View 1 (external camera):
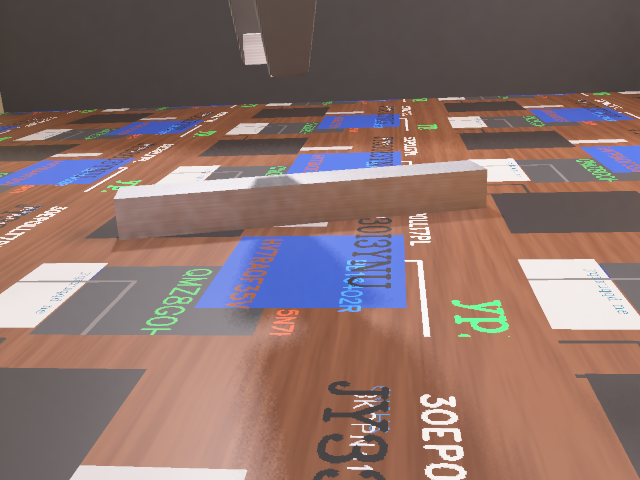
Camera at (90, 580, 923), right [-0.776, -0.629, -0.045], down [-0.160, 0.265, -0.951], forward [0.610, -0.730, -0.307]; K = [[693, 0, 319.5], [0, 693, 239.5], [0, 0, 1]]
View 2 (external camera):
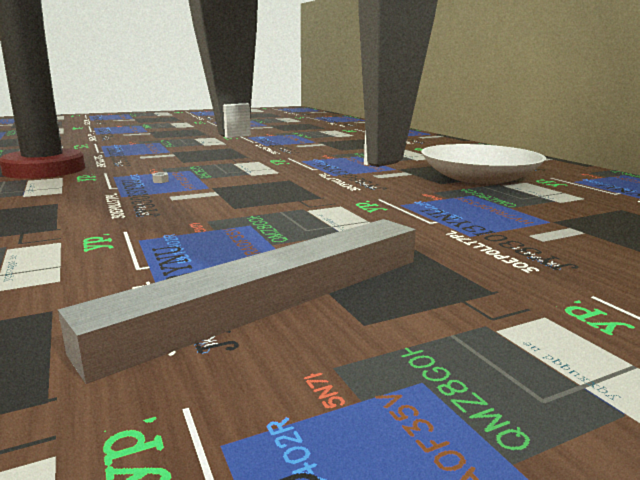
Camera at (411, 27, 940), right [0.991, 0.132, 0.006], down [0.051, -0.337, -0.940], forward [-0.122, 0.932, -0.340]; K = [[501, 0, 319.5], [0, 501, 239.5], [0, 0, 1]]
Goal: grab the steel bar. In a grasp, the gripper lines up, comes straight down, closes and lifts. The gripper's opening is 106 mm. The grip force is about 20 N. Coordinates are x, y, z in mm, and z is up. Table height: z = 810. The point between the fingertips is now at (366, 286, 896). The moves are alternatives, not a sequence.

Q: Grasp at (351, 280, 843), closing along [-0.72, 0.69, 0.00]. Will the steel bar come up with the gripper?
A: No.

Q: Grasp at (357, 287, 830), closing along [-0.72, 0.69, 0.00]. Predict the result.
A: It's held firmly, and lifts cleanly.

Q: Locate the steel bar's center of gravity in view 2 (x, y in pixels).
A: (272, 280)

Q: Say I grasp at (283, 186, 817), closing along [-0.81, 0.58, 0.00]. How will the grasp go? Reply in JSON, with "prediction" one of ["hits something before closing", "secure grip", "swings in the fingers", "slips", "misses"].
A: {"prediction": "slips"}

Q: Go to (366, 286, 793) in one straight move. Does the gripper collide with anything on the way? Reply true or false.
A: true

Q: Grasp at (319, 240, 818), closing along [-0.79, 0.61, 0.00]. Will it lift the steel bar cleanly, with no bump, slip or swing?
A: No

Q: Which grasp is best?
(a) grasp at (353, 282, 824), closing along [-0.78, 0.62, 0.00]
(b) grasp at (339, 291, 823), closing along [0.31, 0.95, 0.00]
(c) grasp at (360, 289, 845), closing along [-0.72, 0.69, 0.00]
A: (a)

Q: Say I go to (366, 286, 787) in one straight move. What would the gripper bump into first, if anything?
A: The table

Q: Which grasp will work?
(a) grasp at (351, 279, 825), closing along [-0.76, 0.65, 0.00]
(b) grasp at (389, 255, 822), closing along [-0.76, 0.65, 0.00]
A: (a)

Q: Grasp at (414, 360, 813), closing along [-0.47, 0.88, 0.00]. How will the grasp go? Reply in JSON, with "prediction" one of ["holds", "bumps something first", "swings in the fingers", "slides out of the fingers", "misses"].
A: {"prediction": "swings in the fingers"}

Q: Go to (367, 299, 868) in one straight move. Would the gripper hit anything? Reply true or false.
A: false

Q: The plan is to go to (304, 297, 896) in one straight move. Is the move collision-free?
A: Yes.
